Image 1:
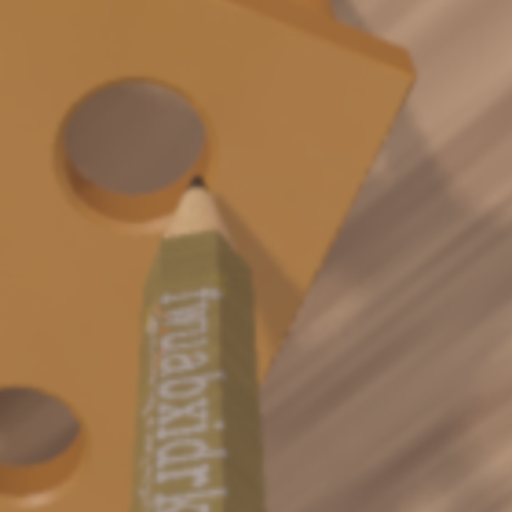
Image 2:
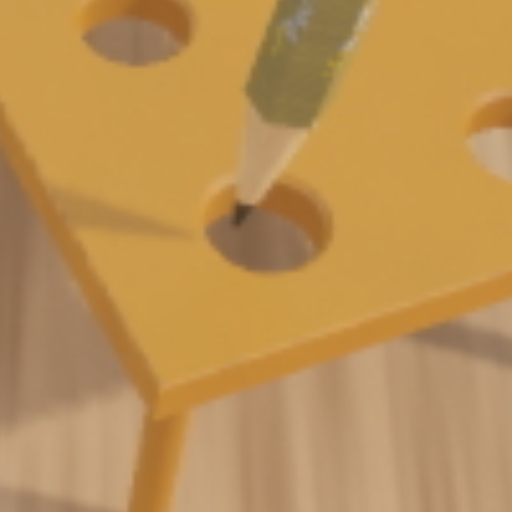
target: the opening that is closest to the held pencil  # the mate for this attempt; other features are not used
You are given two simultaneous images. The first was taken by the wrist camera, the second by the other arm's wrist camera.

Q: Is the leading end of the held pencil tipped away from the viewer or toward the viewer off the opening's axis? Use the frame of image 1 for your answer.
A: away
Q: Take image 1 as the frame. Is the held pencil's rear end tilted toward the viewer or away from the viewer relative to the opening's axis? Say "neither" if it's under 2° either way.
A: toward
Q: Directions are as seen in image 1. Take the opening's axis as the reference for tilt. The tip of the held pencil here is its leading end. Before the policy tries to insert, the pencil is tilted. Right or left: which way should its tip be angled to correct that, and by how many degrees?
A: Left, 3 degrees
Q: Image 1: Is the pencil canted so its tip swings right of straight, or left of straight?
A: Right
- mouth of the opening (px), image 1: [136, 158]
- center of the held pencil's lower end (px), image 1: [197, 179]
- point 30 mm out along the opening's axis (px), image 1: [148, 341]
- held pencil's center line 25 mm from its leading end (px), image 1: [197, 305]
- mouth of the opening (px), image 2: [264, 220]
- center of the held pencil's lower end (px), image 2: [235, 225]
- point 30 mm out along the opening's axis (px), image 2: [314, 19]
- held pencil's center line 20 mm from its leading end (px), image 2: [287, 99]
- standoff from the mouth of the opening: 0.35 cm
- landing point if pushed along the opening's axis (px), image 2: [230, 245]
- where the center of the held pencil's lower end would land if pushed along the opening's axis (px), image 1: [195, 161]
